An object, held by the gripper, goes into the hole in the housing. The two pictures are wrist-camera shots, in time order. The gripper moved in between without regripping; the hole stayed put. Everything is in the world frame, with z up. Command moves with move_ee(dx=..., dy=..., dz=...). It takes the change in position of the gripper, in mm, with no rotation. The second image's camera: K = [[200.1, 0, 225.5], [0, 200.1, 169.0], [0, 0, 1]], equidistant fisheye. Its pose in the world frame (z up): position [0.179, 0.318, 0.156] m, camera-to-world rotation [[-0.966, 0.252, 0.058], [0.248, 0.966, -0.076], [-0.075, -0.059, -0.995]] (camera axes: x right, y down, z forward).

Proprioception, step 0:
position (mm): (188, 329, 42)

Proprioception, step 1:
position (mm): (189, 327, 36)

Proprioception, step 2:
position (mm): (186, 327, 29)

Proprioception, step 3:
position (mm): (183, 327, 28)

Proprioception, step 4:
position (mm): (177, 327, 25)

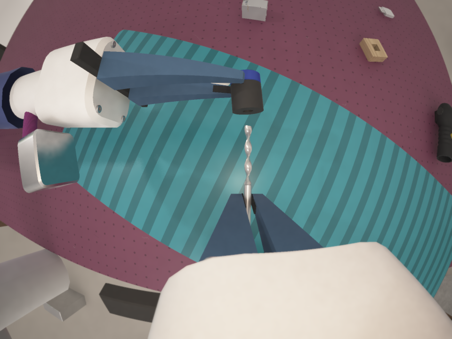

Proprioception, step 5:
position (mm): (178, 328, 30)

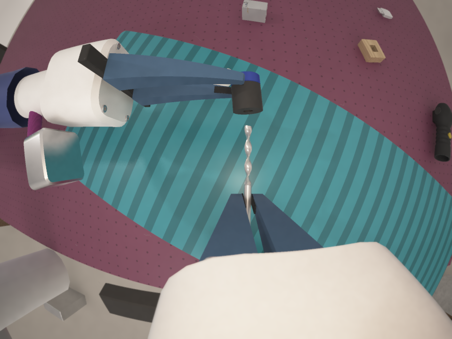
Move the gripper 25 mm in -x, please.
move_ee(dx=-25, dy=0, dz=0)
